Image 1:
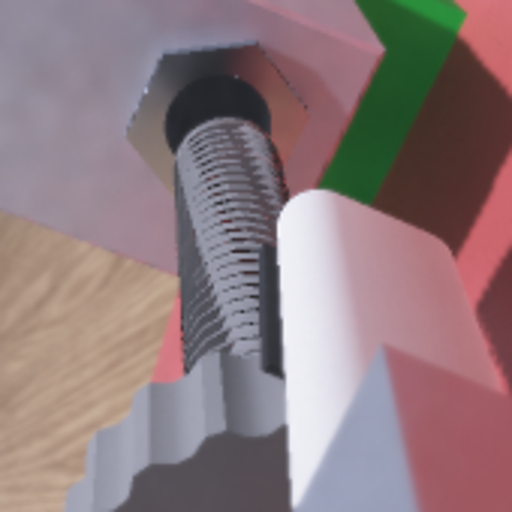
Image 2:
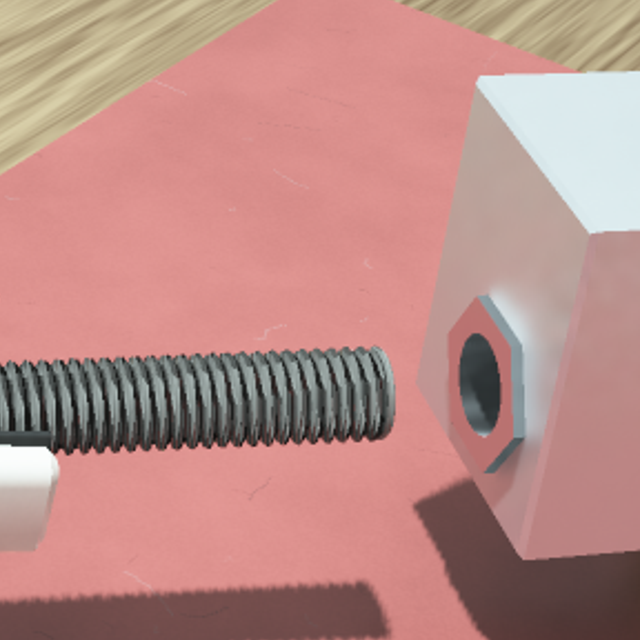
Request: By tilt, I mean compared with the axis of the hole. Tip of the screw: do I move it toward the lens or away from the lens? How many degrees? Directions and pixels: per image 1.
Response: Away from the lens, 3°

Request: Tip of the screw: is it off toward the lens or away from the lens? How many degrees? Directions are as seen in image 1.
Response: Toward the lens, 3°

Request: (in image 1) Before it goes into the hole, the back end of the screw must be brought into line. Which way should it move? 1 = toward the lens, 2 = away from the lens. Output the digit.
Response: 1
